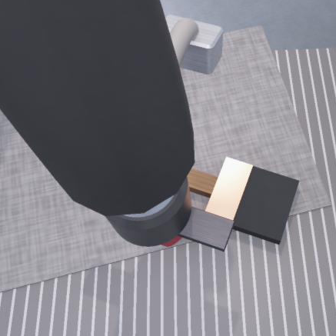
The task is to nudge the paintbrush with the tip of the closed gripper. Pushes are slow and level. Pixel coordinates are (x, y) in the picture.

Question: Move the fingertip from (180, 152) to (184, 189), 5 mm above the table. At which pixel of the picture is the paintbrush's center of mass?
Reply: (223, 190)

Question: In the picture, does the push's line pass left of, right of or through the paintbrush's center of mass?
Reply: Left of it

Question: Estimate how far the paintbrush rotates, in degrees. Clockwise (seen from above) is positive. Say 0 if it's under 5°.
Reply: -21
